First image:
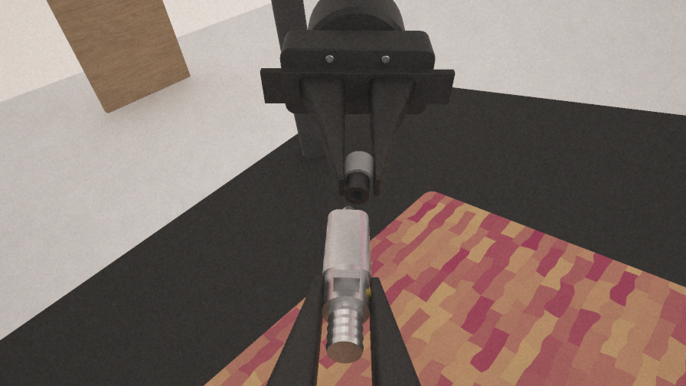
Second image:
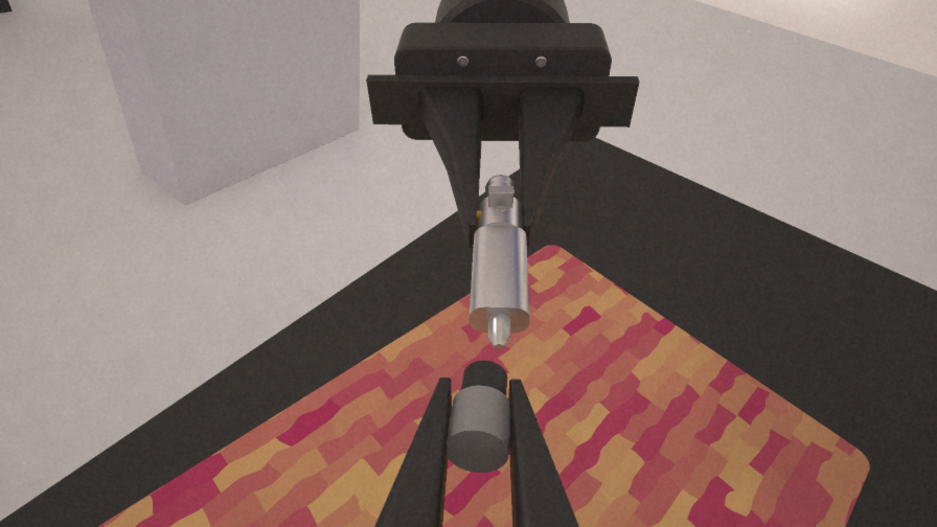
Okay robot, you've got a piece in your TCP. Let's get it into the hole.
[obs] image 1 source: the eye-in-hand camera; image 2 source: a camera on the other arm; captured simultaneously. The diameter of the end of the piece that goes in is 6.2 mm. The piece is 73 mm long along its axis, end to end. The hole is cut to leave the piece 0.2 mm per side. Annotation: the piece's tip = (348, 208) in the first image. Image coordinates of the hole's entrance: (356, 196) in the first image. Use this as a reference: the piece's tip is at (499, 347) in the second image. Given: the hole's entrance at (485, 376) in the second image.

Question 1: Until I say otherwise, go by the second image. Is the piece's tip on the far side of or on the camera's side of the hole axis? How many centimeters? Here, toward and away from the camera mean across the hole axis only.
Camera's side, 0.2 cm
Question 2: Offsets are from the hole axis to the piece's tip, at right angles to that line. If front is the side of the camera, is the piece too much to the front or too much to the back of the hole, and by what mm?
Too much to the front, 2 mm.
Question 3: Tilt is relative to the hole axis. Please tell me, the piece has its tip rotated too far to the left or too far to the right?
Too far to the right.
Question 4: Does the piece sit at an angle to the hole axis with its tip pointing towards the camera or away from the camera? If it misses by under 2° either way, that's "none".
Away
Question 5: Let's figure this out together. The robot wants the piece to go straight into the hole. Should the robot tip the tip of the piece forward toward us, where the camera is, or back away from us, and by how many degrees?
Forward toward us, 12 degrees.
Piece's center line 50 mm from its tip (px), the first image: (346, 292)
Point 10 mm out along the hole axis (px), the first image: (355, 211)
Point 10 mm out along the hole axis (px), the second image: (488, 351)
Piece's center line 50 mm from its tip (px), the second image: (500, 227)
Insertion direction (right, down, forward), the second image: [-0.11, 0.54, -0.84]
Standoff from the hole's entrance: 1.0 cm
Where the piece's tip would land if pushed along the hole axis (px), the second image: (496, 372)
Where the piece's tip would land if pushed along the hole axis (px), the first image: (350, 192)
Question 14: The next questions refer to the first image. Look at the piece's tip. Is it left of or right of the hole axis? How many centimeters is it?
Left, 0.3 cm
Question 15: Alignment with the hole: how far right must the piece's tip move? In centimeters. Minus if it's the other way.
+0.3
